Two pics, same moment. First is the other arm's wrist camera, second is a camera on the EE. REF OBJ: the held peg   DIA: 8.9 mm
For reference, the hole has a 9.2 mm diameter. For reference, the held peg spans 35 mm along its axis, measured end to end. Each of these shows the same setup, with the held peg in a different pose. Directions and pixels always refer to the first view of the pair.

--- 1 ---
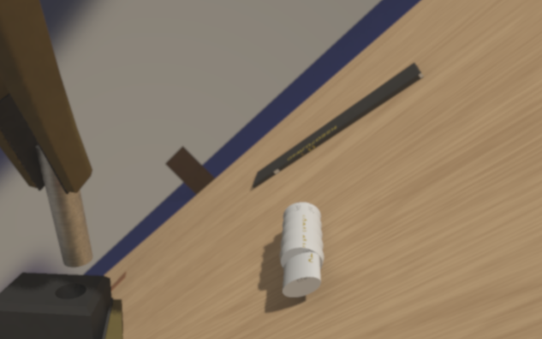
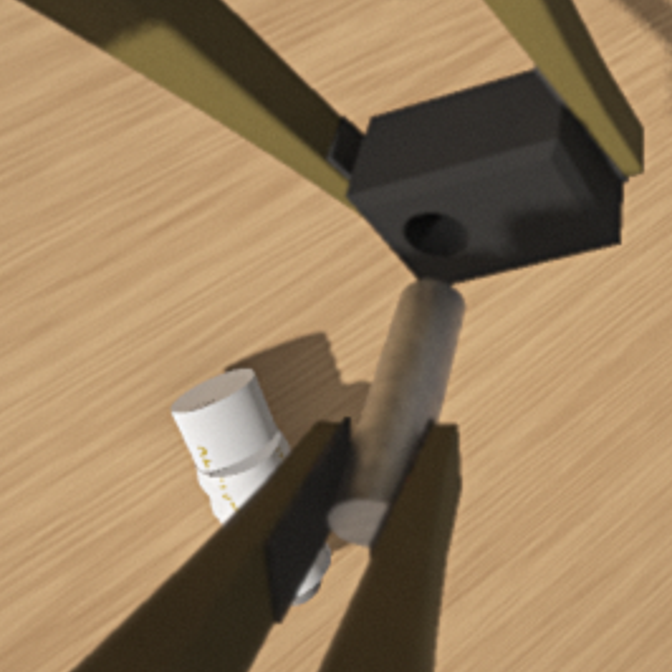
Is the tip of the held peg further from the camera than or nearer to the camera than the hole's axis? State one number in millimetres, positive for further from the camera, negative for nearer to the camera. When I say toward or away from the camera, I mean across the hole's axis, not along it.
+3.5

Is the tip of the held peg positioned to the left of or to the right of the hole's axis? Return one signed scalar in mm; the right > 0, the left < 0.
+3.1

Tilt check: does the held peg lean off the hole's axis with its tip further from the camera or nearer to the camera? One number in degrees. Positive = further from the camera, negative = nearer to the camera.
+6

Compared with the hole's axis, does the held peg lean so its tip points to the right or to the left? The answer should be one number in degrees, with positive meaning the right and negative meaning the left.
+6

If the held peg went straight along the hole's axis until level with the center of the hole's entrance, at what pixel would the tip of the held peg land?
[80, 283]

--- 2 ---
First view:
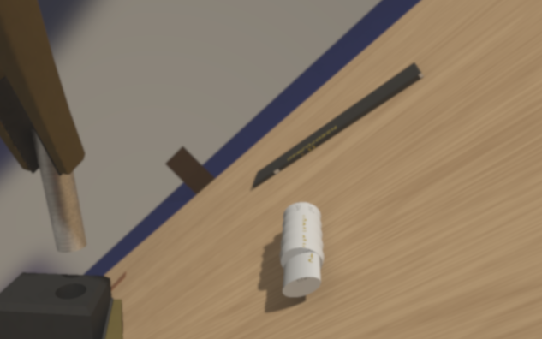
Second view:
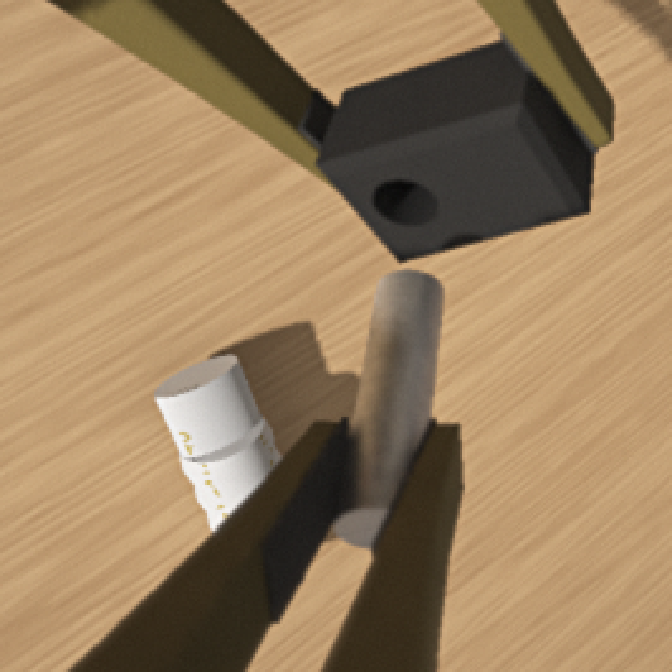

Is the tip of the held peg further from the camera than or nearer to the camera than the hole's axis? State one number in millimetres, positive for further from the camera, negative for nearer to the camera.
+4.9

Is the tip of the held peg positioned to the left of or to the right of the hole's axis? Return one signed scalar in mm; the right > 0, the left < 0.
+1.7

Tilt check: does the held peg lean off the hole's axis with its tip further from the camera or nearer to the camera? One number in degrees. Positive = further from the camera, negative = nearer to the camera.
-2

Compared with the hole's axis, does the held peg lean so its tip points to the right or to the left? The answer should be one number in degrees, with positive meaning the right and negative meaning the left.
+5

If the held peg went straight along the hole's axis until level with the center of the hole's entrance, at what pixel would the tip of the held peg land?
[75, 282]
